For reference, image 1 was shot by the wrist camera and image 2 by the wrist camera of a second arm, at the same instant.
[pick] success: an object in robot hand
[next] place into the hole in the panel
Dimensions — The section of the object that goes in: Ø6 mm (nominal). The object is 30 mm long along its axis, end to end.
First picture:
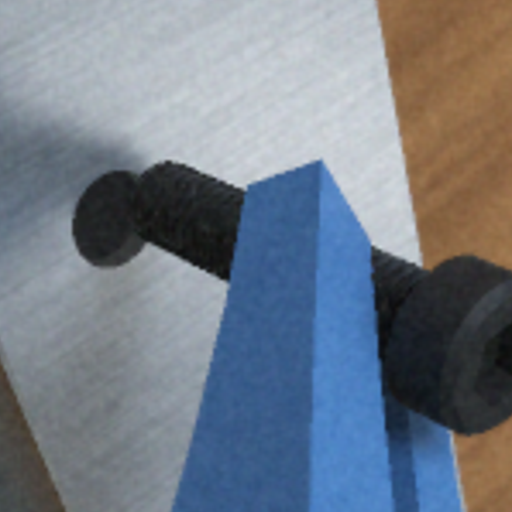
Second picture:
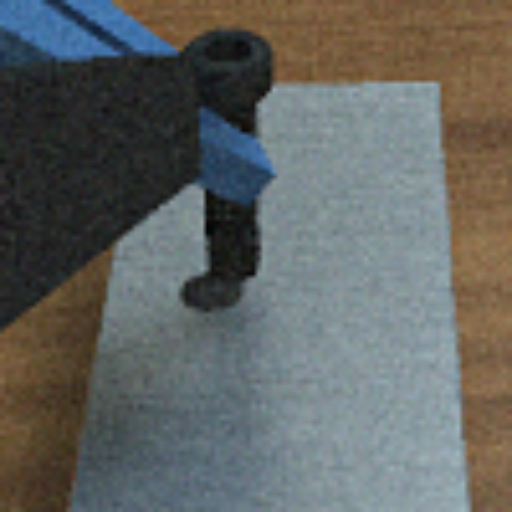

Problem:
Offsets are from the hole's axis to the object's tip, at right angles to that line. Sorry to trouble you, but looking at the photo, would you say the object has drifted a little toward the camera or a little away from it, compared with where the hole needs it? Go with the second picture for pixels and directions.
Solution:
away

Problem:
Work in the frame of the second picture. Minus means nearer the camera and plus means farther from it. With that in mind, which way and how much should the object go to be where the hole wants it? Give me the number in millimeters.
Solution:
-0.7 mm

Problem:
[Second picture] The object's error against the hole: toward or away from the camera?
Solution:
Away

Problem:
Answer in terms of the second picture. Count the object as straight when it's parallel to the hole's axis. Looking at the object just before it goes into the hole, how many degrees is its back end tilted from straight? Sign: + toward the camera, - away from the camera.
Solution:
+3°

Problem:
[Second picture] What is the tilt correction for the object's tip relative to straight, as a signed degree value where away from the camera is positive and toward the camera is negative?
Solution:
-3°

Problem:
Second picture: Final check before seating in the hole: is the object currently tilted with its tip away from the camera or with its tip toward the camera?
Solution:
It is tilted with its tip 3° away from the camera.

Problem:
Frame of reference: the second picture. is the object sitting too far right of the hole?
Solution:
yes

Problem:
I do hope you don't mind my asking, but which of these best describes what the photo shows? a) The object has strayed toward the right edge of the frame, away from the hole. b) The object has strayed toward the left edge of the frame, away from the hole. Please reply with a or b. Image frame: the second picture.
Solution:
a

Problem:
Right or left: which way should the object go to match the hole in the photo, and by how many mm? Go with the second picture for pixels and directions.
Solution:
Left, 2.5 mm
